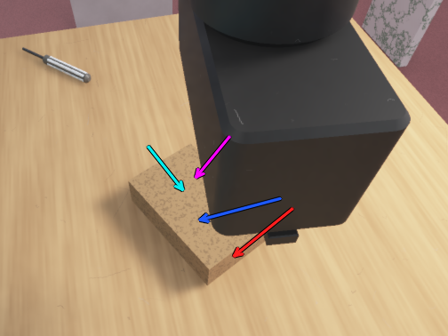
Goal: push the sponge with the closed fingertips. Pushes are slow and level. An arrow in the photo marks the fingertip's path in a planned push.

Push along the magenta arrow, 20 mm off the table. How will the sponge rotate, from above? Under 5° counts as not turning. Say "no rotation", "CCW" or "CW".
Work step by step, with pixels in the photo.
The push goes from [229, 136] to [196, 176].
In the photo, it goes mostly down.
The center of mass is at [198, 209].
The push's line passes left of the center of mass.
Pushing down, left of the center of mass, turns it counterclockwise.
Answer: CCW
